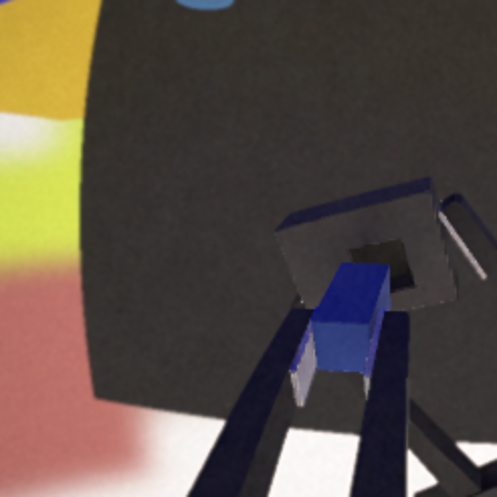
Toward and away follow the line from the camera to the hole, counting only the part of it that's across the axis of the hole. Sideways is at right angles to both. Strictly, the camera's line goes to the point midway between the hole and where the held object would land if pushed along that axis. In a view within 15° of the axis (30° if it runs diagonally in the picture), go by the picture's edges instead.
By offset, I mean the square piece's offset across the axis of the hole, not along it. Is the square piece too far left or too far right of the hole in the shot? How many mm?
Left, 3 mm
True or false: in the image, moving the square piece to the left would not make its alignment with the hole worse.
False
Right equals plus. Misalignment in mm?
-3 mm
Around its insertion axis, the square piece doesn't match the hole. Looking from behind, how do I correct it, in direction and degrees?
Counter-clockwise by 16°
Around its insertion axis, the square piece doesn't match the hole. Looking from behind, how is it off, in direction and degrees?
Clockwise by 16°
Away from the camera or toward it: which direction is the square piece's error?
Away from the camera.
